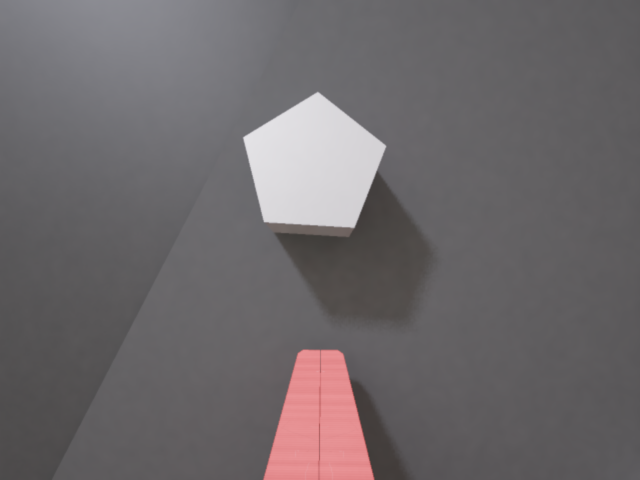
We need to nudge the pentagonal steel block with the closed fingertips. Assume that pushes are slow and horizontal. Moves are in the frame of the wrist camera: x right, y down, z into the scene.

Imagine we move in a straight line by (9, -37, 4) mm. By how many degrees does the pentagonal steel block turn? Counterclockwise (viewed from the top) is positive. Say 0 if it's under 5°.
12

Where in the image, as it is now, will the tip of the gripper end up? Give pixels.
(353, 220)

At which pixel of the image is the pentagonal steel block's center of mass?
(313, 174)

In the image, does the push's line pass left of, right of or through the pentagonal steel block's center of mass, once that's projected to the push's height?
Right of it
